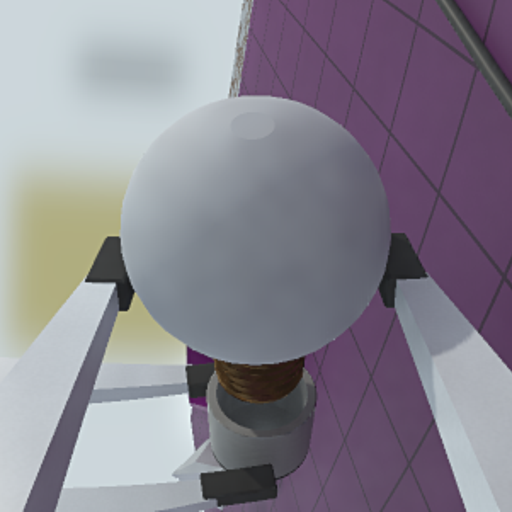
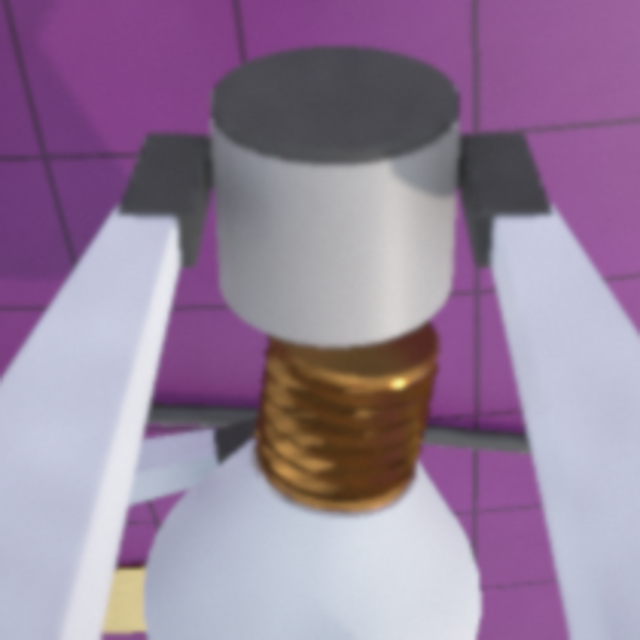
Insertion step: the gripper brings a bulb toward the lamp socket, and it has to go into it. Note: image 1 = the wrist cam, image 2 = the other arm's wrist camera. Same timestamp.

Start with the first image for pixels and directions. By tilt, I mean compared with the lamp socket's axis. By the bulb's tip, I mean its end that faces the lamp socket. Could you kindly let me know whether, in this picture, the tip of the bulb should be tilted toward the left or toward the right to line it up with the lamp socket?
The tip should be tilted toward the left.

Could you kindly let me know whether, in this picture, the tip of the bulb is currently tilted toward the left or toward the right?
The tip is tilted toward the right.

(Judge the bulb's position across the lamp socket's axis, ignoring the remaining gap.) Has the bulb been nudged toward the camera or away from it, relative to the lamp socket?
Away from it

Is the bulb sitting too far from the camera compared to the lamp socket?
Yes

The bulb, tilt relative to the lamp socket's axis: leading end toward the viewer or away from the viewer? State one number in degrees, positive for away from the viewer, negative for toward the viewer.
7.6

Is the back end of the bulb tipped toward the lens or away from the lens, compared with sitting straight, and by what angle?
Toward the lens, 7.6°

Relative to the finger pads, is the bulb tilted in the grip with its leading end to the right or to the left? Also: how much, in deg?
0.6° right
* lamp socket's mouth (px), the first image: [261, 392]
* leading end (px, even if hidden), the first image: [259, 366]
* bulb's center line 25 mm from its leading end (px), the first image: [258, 319]
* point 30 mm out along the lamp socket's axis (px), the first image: [264, 328]
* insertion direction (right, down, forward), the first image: [-0.02, 0.88, 0.48]
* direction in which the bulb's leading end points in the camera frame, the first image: [0.01, 0.81, 0.59]
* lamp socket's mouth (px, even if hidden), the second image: [335, 277]
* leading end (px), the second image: [356, 329]
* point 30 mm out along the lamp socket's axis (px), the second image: [336, 432]
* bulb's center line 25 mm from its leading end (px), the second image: [335, 457]
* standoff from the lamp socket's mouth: 9 mm
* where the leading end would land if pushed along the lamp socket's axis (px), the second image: [356, 278]
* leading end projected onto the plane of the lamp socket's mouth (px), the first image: [259, 384]

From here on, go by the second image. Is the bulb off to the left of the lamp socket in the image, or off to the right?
It's off to the right.

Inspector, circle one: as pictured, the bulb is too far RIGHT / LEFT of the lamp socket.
Right
